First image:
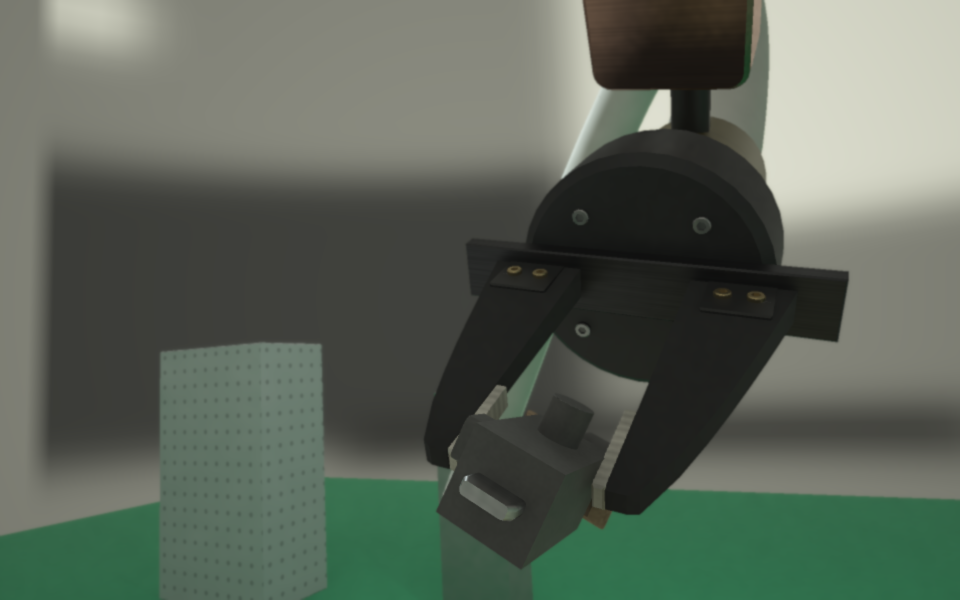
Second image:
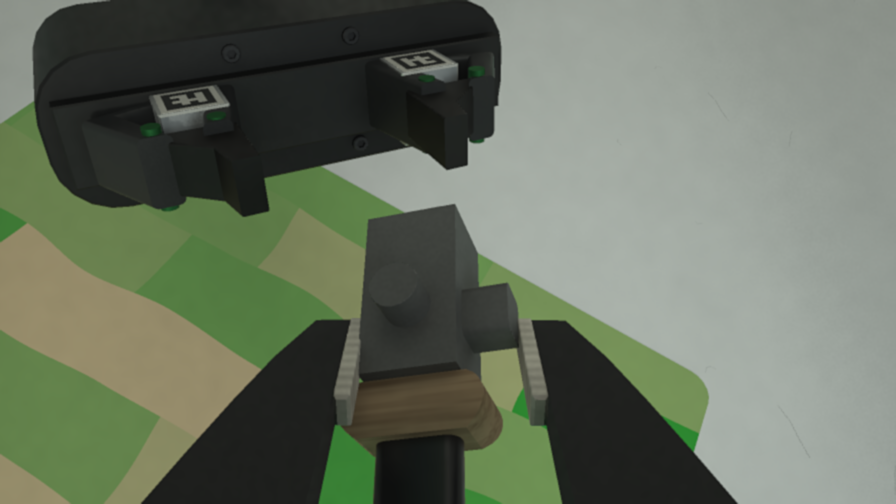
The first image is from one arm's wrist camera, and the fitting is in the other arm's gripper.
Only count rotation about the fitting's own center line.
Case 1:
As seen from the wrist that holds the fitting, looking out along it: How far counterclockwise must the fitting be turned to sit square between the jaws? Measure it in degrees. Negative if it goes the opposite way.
-16.9
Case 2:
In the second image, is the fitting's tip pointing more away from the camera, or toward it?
Away
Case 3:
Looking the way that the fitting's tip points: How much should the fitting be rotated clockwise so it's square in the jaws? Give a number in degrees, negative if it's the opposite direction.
16.9
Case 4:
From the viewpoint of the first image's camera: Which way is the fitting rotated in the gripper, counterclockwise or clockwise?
Clockwise
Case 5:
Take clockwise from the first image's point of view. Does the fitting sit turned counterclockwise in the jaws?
No
